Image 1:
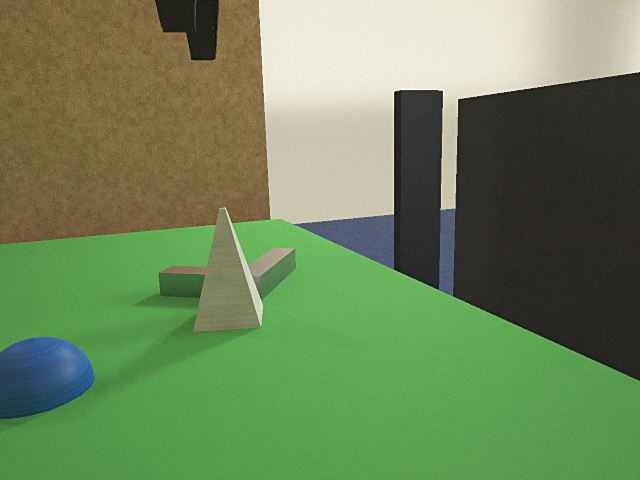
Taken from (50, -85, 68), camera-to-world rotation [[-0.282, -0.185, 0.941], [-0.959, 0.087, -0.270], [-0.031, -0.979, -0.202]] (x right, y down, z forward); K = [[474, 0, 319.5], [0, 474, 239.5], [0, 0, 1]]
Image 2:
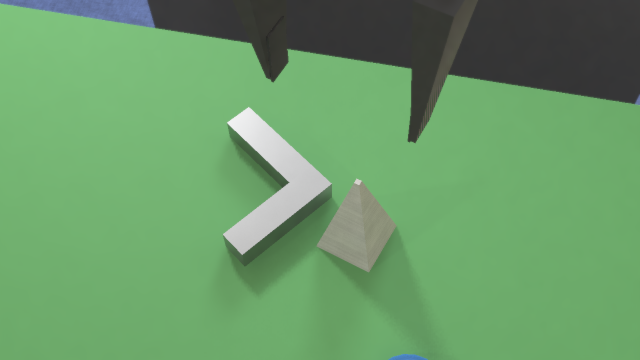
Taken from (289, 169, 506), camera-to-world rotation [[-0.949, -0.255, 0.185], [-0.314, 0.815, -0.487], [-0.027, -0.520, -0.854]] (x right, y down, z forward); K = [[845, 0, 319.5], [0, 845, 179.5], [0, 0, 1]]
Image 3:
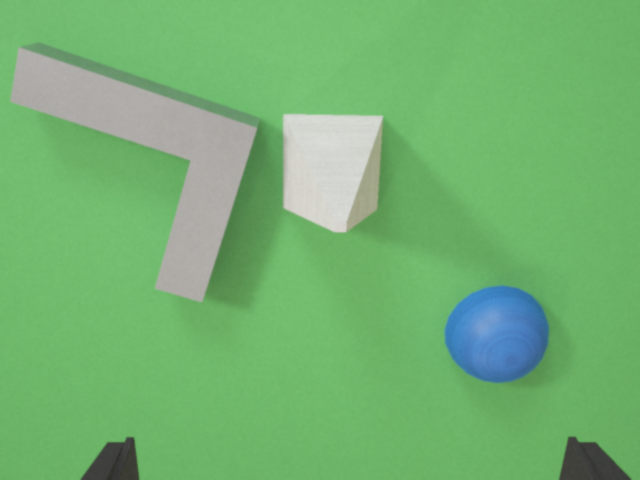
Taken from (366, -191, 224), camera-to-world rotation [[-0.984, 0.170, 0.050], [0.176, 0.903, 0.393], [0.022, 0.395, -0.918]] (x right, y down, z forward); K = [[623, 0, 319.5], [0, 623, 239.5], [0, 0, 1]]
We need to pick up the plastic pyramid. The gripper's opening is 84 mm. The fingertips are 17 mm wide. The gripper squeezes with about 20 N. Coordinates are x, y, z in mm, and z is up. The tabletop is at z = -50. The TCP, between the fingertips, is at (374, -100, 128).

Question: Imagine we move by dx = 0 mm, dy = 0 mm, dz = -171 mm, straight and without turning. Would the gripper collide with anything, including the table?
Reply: Yes

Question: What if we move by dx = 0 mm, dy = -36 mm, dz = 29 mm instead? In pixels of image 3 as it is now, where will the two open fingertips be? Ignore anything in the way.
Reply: (5, 426) and (634, 426)
